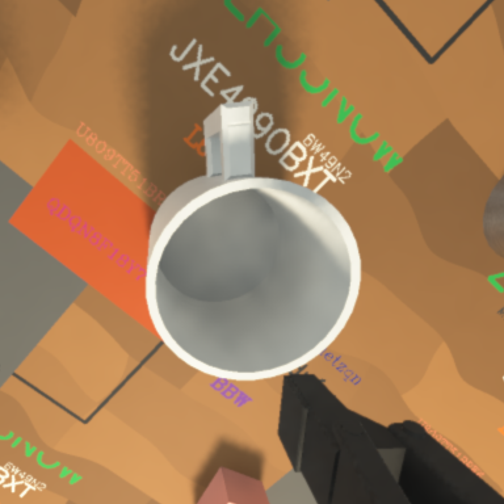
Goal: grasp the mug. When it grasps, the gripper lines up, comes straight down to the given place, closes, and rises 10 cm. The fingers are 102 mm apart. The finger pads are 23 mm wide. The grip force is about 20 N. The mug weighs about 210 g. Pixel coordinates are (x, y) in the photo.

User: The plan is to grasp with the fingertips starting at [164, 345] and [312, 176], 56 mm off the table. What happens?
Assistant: It's held firmly, and lifts cleanly.
